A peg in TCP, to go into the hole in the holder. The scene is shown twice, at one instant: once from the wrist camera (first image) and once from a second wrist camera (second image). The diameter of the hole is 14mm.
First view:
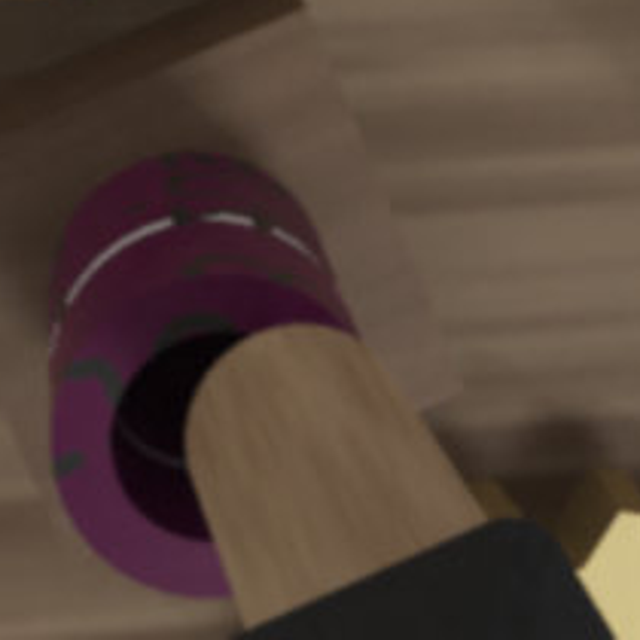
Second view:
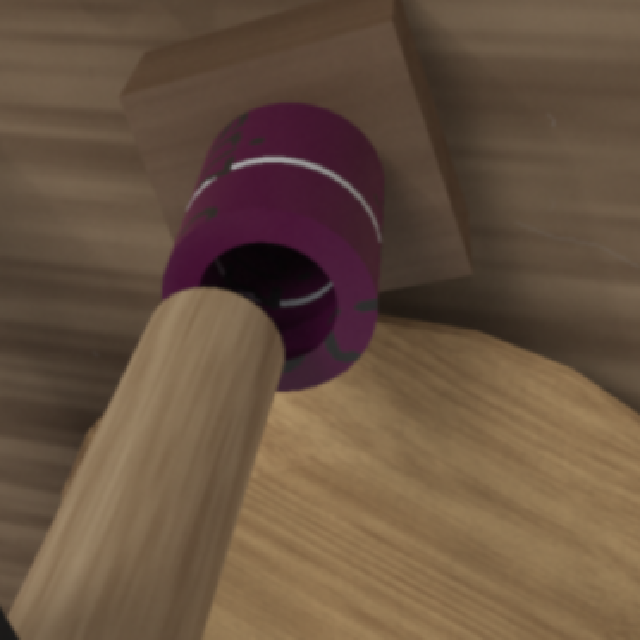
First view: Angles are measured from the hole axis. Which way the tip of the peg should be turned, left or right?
It should be turned to the right.
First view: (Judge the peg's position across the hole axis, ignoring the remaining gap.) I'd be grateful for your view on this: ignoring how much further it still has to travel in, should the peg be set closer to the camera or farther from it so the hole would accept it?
farther
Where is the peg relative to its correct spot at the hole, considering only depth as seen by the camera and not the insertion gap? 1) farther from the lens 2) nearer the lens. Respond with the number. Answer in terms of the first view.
2
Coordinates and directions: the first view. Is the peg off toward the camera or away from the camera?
toward the camera
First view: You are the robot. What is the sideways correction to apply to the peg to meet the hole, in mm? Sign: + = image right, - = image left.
-4.6 mm
